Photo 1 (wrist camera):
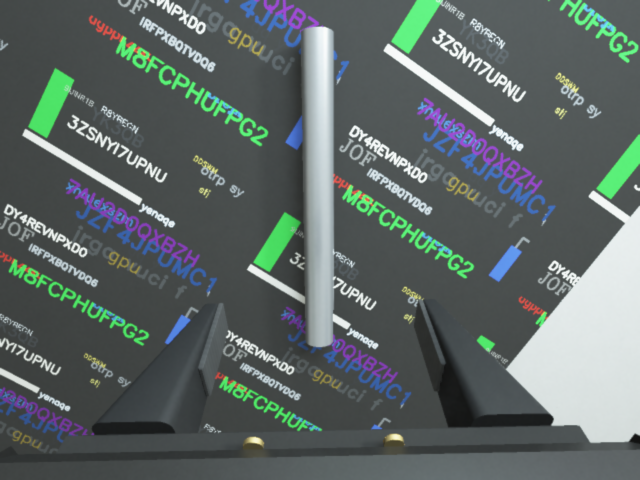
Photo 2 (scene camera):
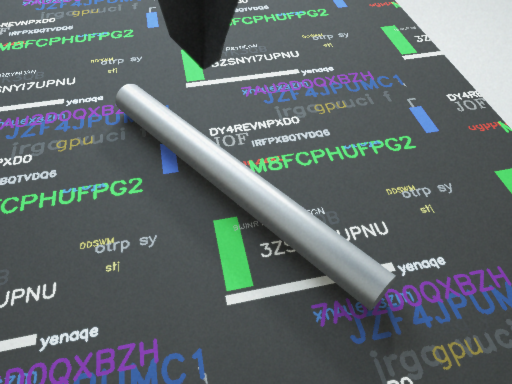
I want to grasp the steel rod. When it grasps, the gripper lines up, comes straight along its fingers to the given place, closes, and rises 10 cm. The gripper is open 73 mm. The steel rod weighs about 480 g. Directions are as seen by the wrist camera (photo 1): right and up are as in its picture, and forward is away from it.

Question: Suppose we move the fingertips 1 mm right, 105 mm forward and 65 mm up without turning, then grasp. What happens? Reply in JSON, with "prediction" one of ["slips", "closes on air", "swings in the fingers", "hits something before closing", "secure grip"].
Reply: {"prediction": "secure grip"}

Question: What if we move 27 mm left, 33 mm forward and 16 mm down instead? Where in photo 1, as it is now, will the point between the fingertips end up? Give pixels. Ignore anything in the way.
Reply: [263, 333]

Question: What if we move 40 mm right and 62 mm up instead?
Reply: [423, 152]

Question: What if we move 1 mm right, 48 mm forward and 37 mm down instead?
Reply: [323, 368]

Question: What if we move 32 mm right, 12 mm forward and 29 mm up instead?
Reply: [396, 239]

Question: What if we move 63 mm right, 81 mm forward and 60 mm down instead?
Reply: [425, 386]

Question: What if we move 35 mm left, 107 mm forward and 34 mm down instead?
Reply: [269, 333]
